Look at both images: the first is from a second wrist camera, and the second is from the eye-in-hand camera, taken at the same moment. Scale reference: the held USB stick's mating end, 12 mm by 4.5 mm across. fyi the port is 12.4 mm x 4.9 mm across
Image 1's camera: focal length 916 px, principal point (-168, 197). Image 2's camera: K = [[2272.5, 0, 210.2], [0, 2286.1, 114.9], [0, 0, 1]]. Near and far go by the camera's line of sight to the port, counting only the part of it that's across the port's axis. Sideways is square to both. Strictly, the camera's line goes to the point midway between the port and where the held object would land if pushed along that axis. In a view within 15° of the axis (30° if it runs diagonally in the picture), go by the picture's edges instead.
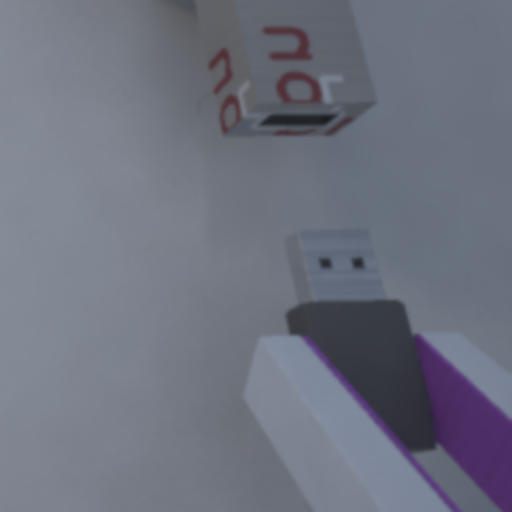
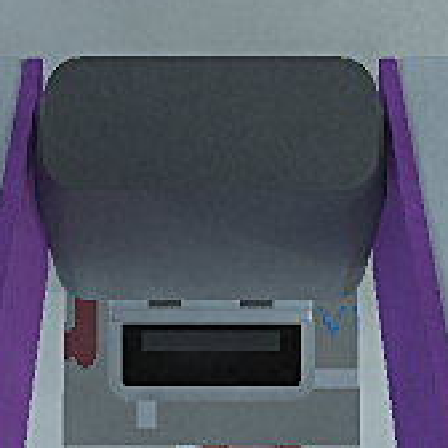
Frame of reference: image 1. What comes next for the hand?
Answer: It's lined up and straight, so slide it straight in.
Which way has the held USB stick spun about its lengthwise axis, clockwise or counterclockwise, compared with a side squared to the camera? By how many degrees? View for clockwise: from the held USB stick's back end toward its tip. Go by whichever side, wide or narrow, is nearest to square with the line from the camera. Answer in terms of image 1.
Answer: clockwise, 33°
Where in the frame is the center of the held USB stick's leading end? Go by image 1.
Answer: (325, 233)
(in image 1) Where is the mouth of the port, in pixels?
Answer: (297, 120)
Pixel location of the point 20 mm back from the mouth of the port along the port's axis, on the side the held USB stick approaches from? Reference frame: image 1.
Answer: (324, 230)
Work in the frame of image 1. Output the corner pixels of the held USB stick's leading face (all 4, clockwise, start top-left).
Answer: (282, 238), (297, 229), (369, 228), (353, 237)
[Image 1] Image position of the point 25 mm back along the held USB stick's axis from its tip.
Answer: (363, 389)
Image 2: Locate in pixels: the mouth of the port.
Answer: (211, 351)
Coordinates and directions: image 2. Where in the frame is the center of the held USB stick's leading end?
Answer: (210, 287)
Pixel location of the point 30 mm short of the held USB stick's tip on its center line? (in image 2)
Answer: (210, 149)
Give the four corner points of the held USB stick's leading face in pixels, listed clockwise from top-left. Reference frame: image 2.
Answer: (111, 250), (309, 250), (310, 324), (110, 324)
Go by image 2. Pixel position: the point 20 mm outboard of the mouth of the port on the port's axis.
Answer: (211, 289)
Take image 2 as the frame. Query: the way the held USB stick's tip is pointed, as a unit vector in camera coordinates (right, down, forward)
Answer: [0.00, 0.29, 0.96]
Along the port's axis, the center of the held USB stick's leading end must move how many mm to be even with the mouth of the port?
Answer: 21 mm
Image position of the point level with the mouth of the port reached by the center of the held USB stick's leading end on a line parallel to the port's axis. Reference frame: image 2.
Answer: (210, 351)
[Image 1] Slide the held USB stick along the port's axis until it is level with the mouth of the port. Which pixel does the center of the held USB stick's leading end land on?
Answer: (298, 120)
